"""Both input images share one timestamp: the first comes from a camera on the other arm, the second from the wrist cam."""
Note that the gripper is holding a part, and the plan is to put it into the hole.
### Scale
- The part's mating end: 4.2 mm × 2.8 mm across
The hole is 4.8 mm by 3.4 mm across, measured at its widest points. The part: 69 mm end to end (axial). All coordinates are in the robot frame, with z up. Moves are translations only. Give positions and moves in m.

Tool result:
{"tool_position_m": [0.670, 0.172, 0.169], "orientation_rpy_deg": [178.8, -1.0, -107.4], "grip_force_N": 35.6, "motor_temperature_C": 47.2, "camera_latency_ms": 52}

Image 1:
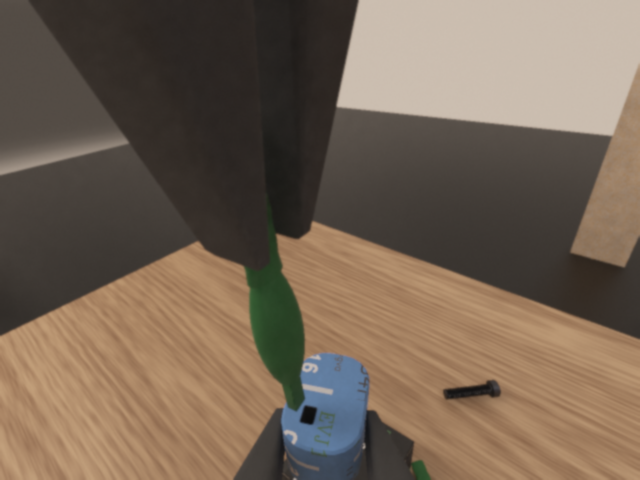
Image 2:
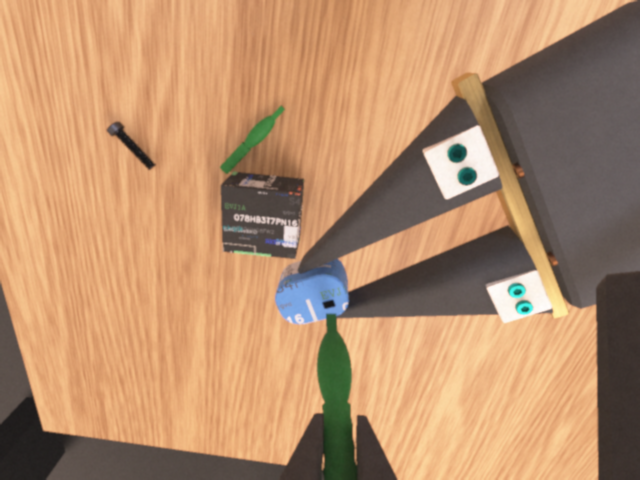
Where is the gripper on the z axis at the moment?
0.169
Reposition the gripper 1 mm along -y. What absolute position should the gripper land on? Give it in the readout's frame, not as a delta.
[0.670, 0.171, 0.169]
